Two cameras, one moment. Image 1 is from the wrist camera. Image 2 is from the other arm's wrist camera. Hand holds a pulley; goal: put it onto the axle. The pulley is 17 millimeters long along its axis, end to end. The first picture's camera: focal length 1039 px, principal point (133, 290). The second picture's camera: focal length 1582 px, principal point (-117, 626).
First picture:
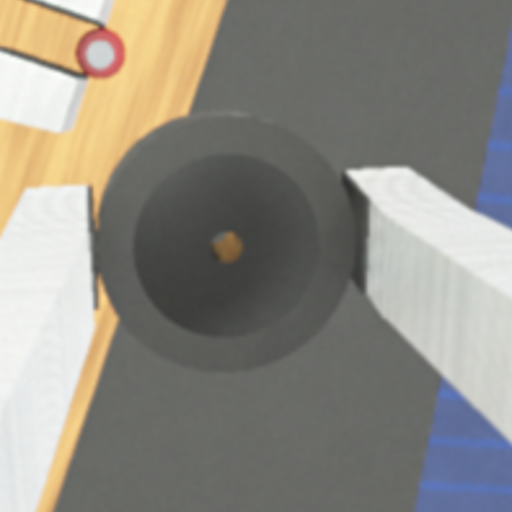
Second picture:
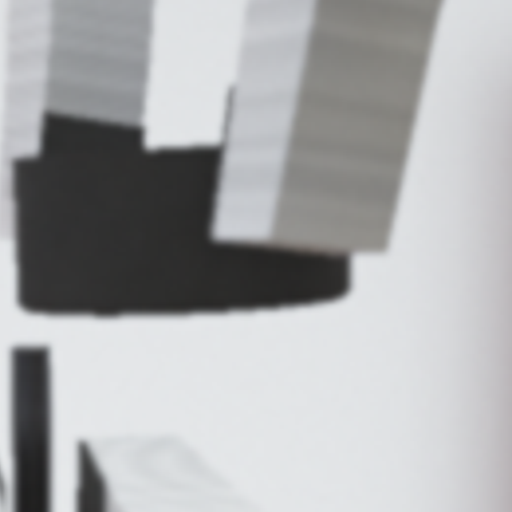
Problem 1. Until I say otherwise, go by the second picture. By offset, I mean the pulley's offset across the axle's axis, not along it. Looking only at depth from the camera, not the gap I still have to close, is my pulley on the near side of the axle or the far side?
It's on the far side.
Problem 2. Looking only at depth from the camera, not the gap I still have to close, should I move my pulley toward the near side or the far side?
Toward the near side.
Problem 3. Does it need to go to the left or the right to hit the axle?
left
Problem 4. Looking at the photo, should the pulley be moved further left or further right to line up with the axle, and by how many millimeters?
Further left, 15.3 mm
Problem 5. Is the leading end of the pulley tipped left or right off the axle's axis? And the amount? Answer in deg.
1° right
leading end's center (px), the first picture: (213, 229)
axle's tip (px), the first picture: (100, 54)
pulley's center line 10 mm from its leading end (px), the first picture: (221, 239)
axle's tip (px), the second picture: (30, 346)
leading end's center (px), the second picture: (180, 303)
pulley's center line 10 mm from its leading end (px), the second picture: (180, 210)
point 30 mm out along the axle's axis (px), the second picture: (27, 13)
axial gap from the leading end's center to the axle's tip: 1.8 mm
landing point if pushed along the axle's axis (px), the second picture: (180, 319)
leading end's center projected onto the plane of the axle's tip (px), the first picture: (212, 227)
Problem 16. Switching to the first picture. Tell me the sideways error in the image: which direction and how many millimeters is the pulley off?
Right, 17.5 mm
